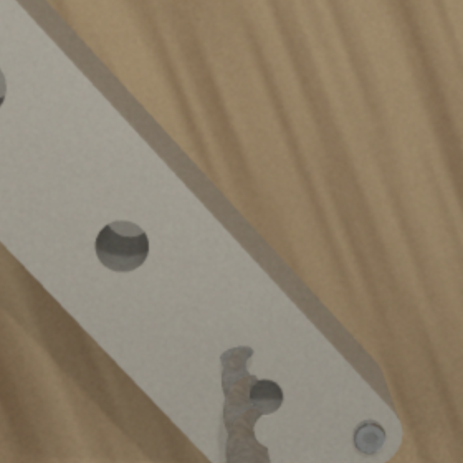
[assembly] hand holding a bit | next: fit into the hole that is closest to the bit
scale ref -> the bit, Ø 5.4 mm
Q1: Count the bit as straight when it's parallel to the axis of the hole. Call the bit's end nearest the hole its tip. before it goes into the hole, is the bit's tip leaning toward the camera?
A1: no

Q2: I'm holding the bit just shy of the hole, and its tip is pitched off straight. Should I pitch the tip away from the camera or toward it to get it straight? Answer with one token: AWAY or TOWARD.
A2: TOWARD

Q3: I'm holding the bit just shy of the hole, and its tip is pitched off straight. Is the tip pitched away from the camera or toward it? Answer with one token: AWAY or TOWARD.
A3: AWAY

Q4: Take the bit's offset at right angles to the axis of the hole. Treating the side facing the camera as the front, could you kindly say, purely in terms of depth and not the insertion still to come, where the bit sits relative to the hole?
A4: In front of it

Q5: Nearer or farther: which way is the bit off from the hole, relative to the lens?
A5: Nearer

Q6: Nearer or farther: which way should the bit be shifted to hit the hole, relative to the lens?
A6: Farther

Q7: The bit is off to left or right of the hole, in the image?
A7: Left

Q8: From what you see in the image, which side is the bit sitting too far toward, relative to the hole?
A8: The left

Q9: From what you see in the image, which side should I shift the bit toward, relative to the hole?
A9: The right
